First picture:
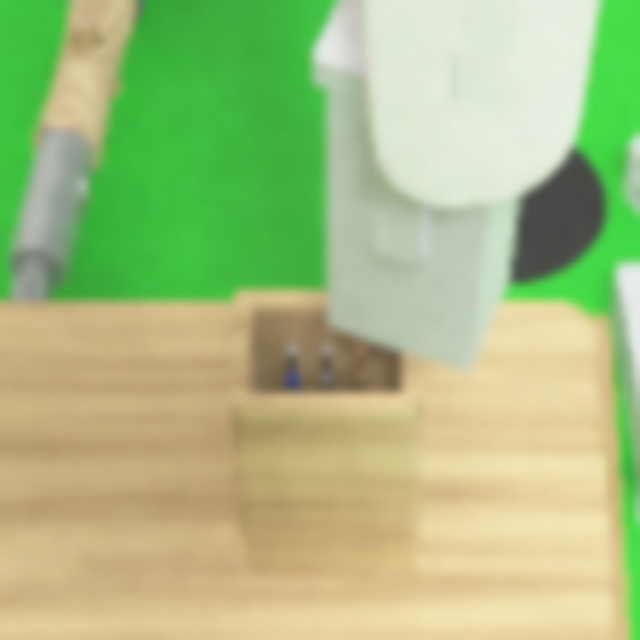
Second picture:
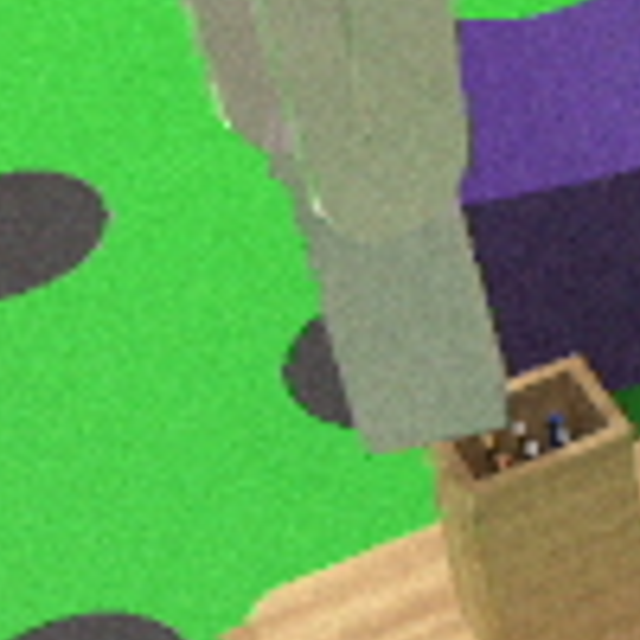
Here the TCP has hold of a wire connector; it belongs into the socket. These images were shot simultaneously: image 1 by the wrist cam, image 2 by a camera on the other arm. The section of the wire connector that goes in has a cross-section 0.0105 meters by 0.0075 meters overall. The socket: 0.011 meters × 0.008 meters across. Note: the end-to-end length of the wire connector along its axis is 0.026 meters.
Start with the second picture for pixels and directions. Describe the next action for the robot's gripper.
Swing the wire connector's back end 4° to the right and 7° toward the viewer, pivoting on its tip. Turn it 20° anticlockwise, as seen from its back end. Move the wire connector 6 mm to the right and 2 mm away from the viewer. Then slide it straight in.
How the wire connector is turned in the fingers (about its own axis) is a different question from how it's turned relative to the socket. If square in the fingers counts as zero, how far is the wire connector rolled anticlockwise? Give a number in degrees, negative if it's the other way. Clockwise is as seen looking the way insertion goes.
-29
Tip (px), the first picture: [417, 307]
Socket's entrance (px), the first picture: [326, 348]
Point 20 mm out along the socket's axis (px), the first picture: [317, 128]
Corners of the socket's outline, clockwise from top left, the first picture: [250, 305], [402, 305], [403, 392], [248, 393]
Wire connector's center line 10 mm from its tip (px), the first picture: [423, 217]
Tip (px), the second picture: [436, 415]
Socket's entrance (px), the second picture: [523, 423]
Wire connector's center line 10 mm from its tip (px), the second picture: [404, 304]
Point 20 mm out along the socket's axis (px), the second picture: [484, 215]
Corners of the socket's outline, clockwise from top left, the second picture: [436, 420], [568, 368], [611, 426], [476, 481]
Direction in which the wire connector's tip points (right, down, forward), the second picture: [0.16, 0.85, 0.50]
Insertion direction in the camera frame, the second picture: [0.07, 0.80, 0.60]
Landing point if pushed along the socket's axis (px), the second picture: [445, 455]
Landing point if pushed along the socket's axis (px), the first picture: [416, 347]
